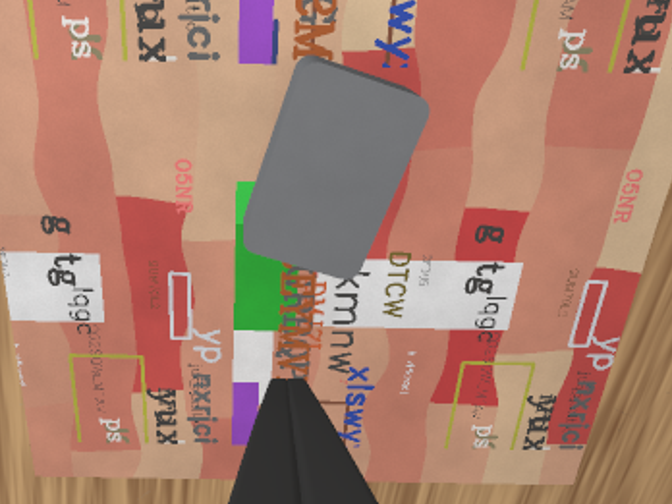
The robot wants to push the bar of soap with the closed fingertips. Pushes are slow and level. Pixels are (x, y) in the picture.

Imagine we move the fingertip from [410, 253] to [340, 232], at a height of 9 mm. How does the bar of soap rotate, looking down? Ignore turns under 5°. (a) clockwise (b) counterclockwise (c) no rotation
a
